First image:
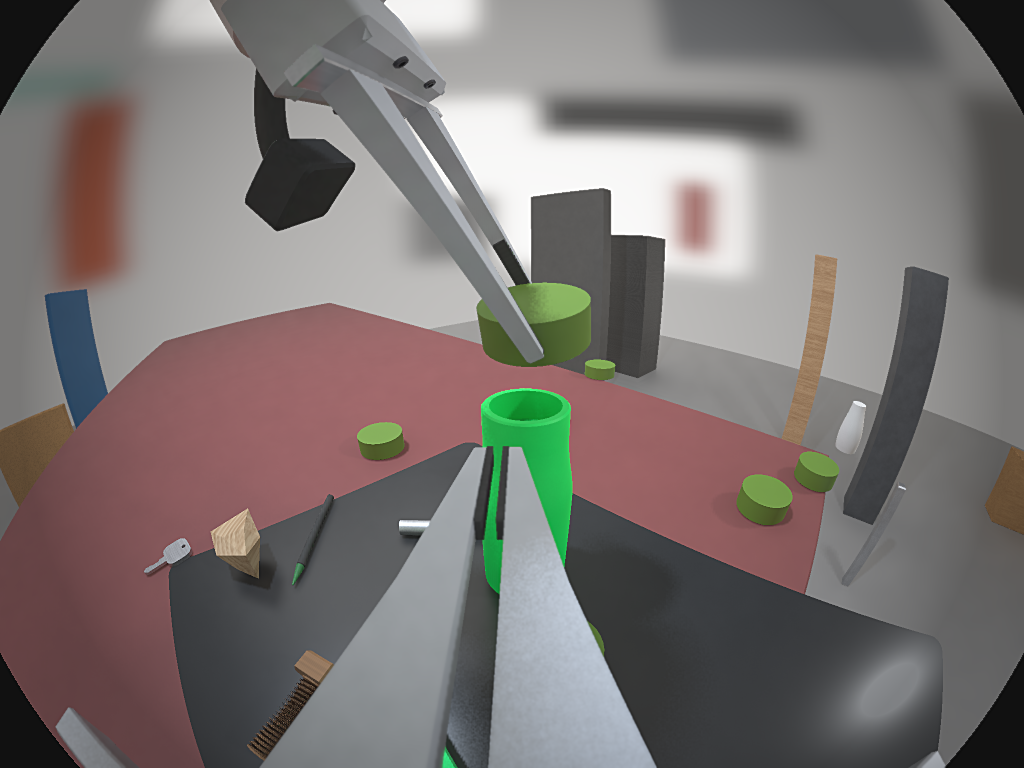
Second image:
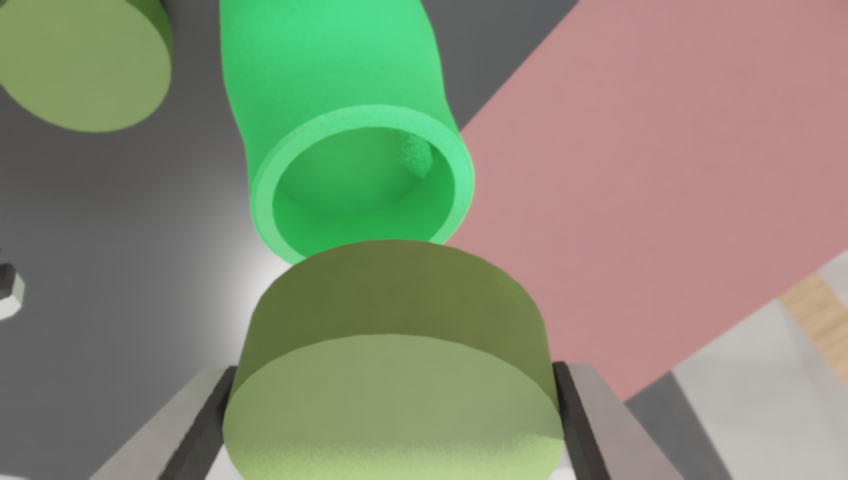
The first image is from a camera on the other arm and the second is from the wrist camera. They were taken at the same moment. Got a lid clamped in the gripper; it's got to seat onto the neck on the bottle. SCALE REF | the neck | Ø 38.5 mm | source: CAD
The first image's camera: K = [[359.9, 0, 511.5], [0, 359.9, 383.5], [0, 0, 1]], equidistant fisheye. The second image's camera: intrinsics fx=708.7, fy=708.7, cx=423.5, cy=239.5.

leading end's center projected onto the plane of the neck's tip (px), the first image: (536, 404)
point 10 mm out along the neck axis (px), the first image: (525, 382)
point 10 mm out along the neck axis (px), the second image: (376, 243)
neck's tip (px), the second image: (366, 203)
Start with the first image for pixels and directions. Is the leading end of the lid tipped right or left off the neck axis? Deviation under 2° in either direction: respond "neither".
right
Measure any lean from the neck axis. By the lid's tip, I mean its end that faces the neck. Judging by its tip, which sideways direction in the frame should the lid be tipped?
Left
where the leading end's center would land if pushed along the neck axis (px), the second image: (366, 222)
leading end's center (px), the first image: (536, 339)
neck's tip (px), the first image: (525, 404)
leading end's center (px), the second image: (398, 351)
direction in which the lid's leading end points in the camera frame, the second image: [0.01, -0.64, 0.77]
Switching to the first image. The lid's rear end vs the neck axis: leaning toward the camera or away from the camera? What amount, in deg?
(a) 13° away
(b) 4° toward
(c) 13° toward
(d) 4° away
c
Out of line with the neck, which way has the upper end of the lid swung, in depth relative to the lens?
Toward the lens
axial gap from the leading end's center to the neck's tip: 28.6 mm
